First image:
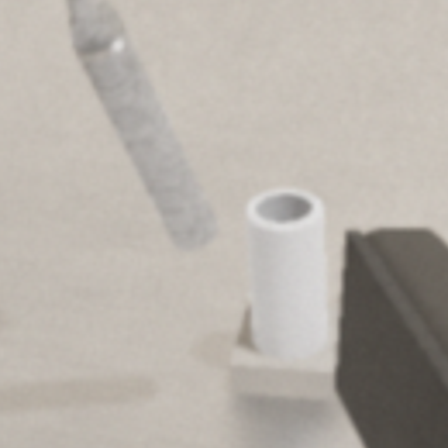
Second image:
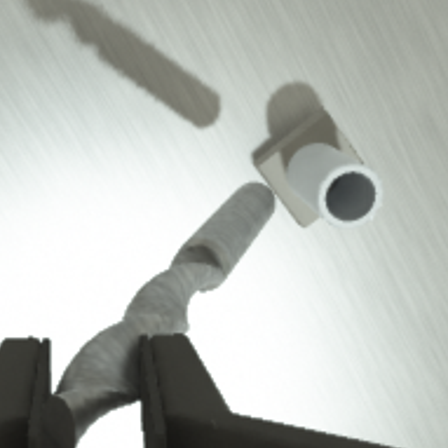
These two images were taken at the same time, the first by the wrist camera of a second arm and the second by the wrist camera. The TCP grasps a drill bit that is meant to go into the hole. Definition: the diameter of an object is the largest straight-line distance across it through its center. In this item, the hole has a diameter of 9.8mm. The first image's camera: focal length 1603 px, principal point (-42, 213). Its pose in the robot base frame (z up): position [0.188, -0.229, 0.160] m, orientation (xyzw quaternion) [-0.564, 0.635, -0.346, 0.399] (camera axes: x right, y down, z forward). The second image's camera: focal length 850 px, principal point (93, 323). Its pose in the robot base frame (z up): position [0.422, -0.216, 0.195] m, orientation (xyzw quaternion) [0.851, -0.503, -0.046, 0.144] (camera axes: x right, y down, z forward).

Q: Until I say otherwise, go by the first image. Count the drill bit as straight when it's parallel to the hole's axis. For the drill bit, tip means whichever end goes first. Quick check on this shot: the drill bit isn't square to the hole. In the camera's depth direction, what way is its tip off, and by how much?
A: Away from the camera, 14°
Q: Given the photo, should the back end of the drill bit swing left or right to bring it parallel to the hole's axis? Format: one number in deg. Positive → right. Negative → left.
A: 15
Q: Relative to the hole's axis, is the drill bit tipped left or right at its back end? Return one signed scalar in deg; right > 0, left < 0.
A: -15
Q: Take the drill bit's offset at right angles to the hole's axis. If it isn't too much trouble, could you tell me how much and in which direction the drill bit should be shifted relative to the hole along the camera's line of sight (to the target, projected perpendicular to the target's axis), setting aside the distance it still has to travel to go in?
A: 12.5 mm away from the camera
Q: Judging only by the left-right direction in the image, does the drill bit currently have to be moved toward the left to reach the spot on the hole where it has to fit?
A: No
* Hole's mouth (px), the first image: (284, 208)
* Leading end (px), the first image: (196, 235)
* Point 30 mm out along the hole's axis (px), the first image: (276, 49)
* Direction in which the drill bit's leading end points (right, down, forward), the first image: [0.41, 0.66, 0.63]
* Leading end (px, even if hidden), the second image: (254, 202)
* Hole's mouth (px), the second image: (350, 196)
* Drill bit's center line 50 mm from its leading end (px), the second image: (190, 278)
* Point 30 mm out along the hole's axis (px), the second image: (404, 234)
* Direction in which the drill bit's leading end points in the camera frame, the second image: [0.34, -0.34, 0.88]
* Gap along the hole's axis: 3.5 mm
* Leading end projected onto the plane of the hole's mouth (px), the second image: (251, 198)
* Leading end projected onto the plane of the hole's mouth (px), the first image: (198, 253)
